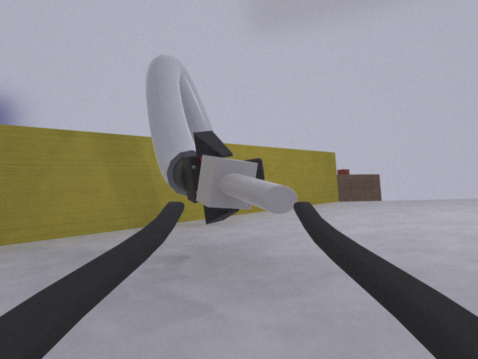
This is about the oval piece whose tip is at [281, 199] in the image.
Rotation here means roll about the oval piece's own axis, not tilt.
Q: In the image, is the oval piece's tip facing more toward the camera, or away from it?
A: toward
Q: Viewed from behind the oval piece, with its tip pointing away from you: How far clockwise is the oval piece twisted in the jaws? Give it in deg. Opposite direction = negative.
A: -16
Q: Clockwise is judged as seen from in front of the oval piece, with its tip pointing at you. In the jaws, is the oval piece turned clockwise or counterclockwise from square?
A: clockwise
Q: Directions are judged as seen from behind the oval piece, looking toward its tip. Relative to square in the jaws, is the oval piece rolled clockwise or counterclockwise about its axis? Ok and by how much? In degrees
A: counterclockwise, 16°
